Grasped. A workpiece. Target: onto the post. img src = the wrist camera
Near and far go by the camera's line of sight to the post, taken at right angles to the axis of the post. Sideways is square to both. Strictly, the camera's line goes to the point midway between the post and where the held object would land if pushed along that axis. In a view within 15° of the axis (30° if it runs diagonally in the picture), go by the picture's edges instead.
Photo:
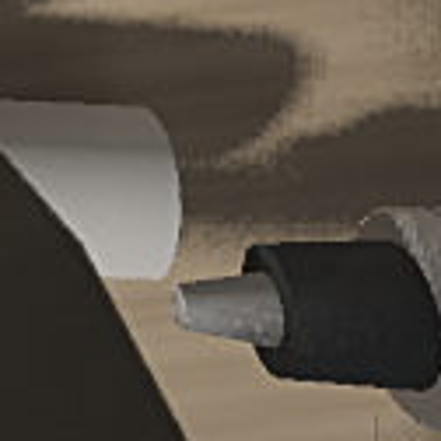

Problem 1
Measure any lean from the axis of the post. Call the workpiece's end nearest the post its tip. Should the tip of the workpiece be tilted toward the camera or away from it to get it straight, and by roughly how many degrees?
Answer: Toward the camera, 3°
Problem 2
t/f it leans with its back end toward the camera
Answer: true
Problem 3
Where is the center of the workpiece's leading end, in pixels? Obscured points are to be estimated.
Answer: x=148, y=190
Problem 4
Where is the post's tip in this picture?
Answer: x=178, y=306
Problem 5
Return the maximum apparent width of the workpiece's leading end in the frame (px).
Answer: 173 px
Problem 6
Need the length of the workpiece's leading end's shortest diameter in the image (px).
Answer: 60 px
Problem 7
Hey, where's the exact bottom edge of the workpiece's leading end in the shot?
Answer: x=157, y=279
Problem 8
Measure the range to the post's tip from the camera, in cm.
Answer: 12.9 cm
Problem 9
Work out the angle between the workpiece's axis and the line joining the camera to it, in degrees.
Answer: 69°
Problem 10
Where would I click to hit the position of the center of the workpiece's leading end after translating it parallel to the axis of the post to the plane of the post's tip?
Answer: x=168, y=191
